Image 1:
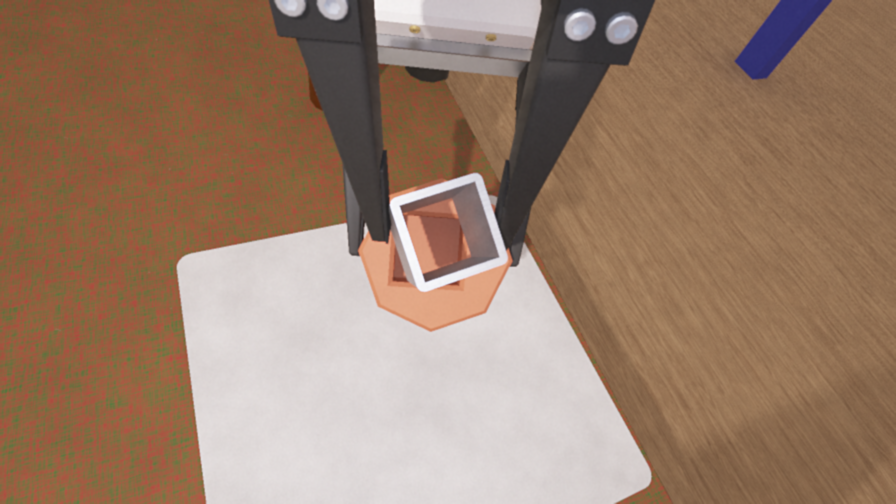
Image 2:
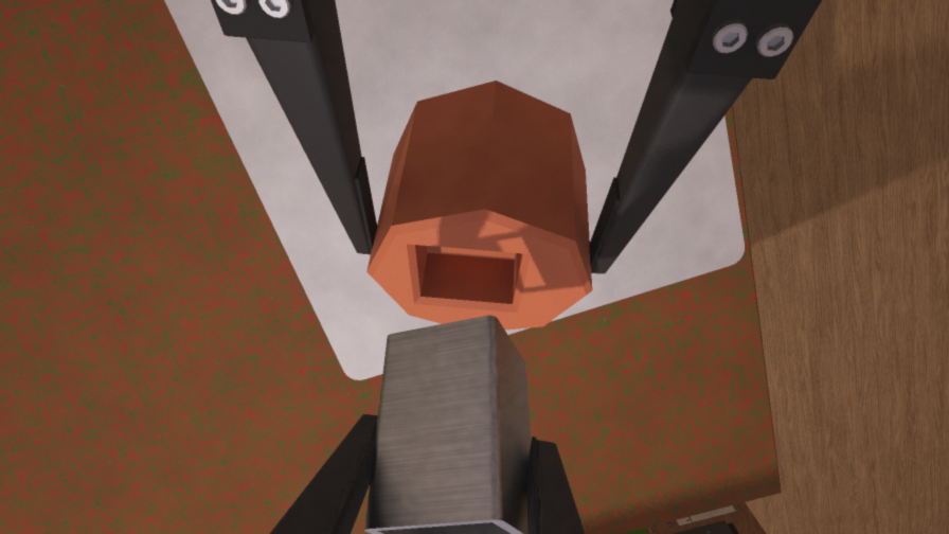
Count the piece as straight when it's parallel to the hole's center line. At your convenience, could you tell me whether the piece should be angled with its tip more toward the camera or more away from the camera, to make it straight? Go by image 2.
Toward

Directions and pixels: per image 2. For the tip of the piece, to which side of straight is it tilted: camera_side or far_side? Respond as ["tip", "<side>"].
["tip", "far_side"]

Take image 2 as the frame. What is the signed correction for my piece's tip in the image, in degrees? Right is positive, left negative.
4°

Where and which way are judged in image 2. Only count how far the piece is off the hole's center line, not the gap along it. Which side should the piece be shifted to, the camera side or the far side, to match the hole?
The far side, 6.8 mm.

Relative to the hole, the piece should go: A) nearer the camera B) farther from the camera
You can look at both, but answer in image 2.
B

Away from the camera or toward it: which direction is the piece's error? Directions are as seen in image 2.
Toward the camera.

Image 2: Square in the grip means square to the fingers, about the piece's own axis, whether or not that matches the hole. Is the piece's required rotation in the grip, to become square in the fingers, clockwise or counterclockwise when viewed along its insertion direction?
Clockwise

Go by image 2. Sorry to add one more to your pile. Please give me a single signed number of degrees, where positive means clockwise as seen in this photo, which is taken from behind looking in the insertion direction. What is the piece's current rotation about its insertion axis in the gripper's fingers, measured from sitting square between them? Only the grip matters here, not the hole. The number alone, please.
-23

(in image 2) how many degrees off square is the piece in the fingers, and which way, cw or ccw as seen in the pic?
23° ccw

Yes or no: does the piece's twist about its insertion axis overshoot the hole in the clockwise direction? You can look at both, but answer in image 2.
No
